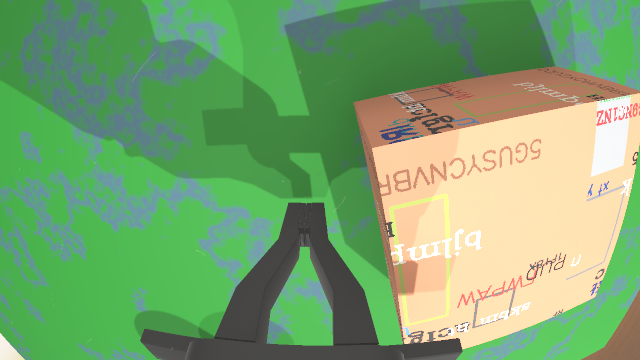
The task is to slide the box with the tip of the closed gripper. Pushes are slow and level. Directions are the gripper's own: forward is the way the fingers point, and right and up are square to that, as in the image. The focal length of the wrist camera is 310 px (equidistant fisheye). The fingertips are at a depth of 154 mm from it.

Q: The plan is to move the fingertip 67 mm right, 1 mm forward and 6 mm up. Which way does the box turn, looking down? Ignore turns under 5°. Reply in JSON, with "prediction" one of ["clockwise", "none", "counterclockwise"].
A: {"prediction": "none"}
